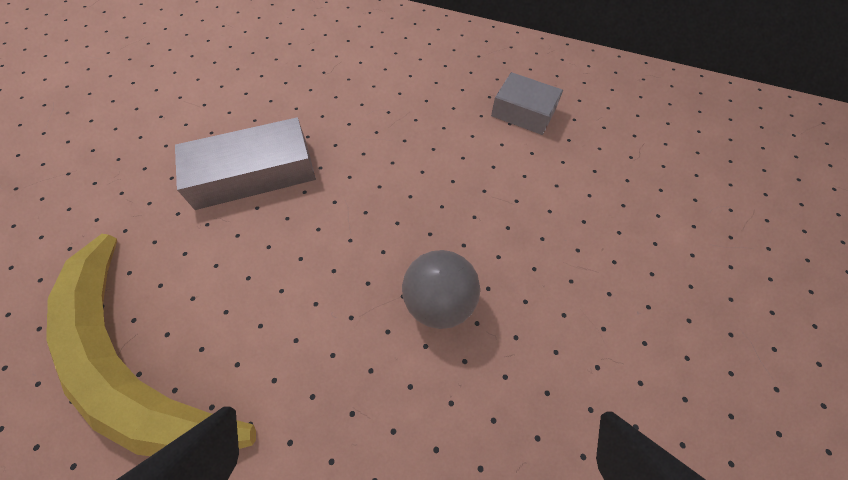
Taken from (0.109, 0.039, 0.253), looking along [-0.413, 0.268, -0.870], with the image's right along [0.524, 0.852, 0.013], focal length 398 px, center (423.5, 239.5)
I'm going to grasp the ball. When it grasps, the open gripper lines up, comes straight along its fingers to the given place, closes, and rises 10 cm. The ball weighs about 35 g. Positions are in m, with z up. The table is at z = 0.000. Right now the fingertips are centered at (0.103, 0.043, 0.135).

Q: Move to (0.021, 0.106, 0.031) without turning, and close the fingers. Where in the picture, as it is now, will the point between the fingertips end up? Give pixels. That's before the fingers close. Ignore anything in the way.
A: (438, 262)

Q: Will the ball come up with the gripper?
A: Yes.

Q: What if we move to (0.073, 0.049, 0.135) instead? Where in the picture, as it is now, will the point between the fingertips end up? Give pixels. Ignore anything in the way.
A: (386, 331)

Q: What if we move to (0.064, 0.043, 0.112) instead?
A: (362, 336)

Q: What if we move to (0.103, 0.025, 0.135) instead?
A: (360, 474)

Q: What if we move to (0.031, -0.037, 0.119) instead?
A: (94, 371)

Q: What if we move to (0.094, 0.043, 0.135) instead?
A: (402, 405)
